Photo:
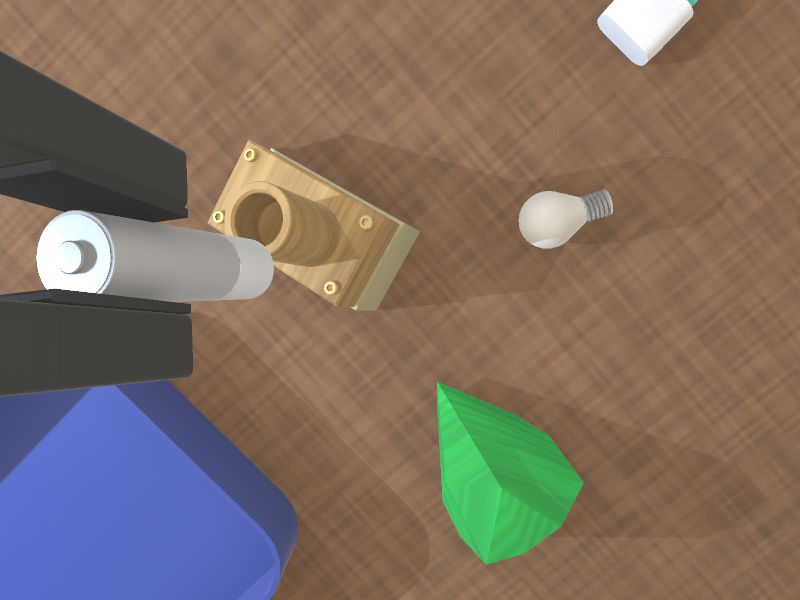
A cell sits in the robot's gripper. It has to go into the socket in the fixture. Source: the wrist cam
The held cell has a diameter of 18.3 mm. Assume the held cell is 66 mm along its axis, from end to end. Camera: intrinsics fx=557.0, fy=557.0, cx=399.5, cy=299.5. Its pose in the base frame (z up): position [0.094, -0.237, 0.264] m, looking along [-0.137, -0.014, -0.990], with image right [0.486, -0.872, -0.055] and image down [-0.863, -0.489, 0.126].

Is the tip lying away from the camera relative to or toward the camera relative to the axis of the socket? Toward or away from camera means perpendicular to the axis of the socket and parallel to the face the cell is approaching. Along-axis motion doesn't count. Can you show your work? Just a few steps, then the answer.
Tip at (246, 269), socket at (256, 219)
Gap along the axis ≈ 18.7 mm
Pushed straight in, it lands at (278, 273)
Its miss has a component of 31.7 px toward the camera
Scale that way ≈ 2.6 px/mm
Offset = 31.7 / 2.6 = 12.2 mm
Answer: Toward
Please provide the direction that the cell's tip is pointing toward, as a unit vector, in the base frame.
[0.00, -0.21, -0.98]
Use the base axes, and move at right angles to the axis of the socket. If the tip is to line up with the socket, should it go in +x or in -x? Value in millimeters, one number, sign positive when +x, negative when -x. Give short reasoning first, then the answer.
Move down in the image ≈ -16.2 mm, along [-0.95, -0.30, 0.09]
Move away from the camera ≈ 12.2 mm, along [-0.31, 0.91, -0.27]
x: -16.2 × -0.95 + 12.2 × -0.31 = 11.6 mm
Answer: 11.6
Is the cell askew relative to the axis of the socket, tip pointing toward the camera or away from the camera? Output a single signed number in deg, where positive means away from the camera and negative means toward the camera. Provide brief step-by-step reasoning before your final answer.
If it were straight, the cell would be seen about 33° from end-on
It's seen about 29° from end-on
Its tail end leans 33 - 29 = 4° toward the camera, so its tip points away from the camera
Answer: 4
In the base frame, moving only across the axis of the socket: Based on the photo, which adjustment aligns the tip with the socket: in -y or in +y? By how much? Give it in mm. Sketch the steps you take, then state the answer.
Move down in the image ≈ -16.2 mm, along [-0.95, -0.30, 0.09]
Move away from the camera ≈ 12.2 mm, along [-0.31, 0.91, -0.27]
y: -16.2 × -0.3 + 12.2 × 0.91 = 16.0 mm
Answer: 16.0 mm +y
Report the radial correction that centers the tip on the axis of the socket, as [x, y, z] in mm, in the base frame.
[11.6, 16.0, -4.8]
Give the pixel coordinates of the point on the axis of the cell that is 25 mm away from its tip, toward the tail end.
(198, 265)
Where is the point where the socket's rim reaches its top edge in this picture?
(262, 191)
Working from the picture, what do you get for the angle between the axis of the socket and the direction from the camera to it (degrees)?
33
